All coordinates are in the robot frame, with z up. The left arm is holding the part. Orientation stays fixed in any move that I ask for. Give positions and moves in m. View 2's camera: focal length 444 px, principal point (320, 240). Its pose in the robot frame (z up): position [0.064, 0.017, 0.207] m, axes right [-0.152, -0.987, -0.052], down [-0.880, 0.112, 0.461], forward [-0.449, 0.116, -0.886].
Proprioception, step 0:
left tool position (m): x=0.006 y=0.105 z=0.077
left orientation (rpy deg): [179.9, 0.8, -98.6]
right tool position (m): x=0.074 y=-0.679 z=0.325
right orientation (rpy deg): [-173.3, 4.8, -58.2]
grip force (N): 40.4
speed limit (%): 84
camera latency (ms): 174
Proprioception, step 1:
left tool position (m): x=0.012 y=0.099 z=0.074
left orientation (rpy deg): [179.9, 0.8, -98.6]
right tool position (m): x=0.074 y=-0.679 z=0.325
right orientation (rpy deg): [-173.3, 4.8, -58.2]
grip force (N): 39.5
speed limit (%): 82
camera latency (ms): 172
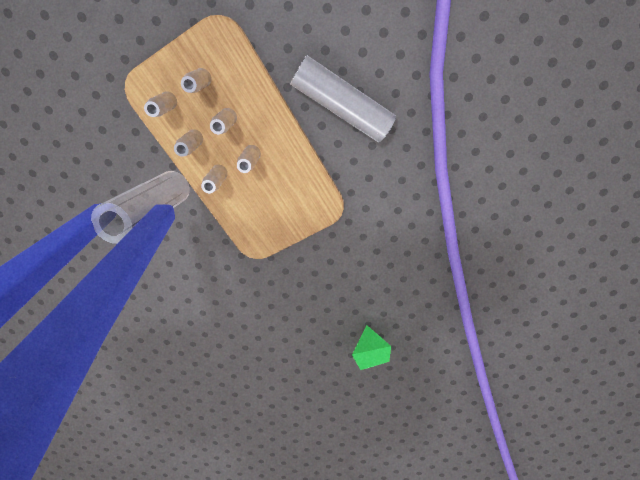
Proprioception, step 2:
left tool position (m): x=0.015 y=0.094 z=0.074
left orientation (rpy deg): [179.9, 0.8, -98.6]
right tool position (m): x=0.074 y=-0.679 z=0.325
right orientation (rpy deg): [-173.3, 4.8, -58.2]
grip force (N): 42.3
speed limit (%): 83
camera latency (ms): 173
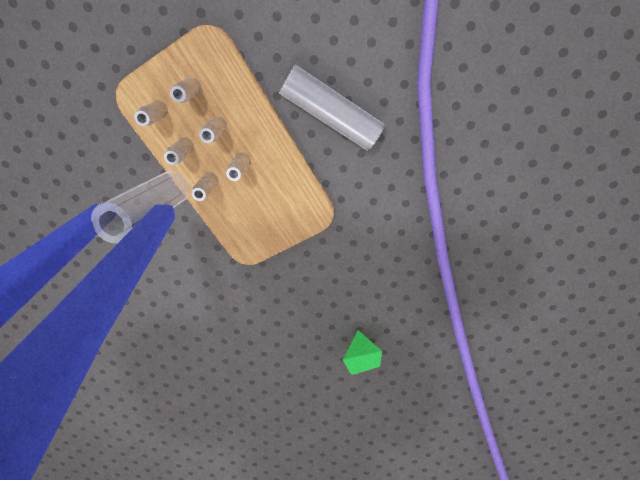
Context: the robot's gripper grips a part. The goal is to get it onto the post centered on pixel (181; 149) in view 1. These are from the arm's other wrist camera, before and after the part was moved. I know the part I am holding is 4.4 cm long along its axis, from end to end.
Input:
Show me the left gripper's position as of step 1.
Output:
x=0.012 y=0.099 z=0.074

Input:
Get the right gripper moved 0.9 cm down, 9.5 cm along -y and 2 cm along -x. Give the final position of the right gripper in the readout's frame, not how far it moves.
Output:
x=0.054 y=-0.774 z=0.316
